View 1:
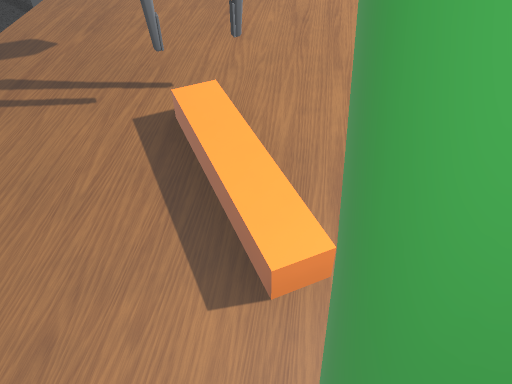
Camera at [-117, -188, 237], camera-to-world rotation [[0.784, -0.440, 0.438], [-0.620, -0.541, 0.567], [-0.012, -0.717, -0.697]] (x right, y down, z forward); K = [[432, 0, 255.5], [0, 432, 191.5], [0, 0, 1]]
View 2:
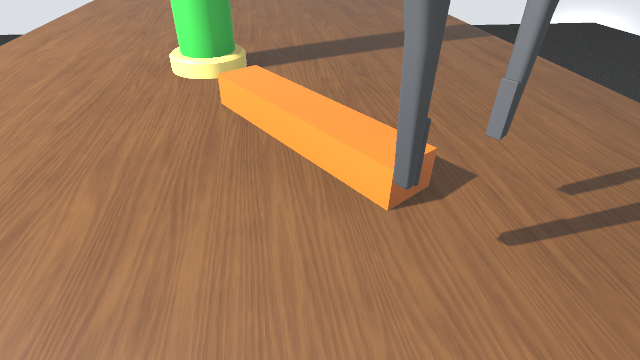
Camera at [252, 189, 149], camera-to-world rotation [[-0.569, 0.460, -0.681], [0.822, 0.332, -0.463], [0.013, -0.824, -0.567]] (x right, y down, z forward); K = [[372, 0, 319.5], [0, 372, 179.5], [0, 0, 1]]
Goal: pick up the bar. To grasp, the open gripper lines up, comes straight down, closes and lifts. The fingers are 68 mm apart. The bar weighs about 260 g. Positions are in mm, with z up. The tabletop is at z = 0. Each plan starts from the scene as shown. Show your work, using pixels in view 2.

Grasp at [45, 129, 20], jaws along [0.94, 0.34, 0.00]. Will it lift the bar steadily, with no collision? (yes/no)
Open fingertips: [420, 195] and [424, 141]
Their height above the table: 20 mm
Way in: clear.
The fingers overlap it by 10 mm from their tips.
They meet a corner or a slope.
That's too steep for friction to hold.
Answer: no

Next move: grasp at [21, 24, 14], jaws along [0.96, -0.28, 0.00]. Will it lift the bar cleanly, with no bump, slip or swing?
Open fingertips: [278, 131] and [342, 110]
Their height above the table: 14 mm
Way in: clear.
The fingers overlap it by 17 mm from their tips.
Width at the pads: 42 mm
Once gripped, the pads press on it head-on.
Weight: about 260 g
Center of mass: [306, 121], 0 mm horizontally from the middle of where it's gripped
The pads can hold that.
Answer: Yes

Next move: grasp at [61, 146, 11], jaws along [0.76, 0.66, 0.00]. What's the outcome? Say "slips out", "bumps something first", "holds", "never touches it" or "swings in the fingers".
Open fingertips: [418, 168] and [459, 236]
Their height above the table: 11 mm
Way in: a finger hits the bar at [427, 144].
Answer: bumps something first

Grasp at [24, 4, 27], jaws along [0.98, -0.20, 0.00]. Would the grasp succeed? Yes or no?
Open fingertips: [258, 112] and [321, 91]
Their height above the table: 27 mm
Way in: clear.
The fingers overlap it by 4 mm from their tips.
Width at the pads: 42 mm
Once gripped, the pads press on it head-on.
Weight: about 260 g
Center of mass: [306, 121], 19 mm horizontally from the middle of where it's gripped
The pads can hold that.
Answer: Yes
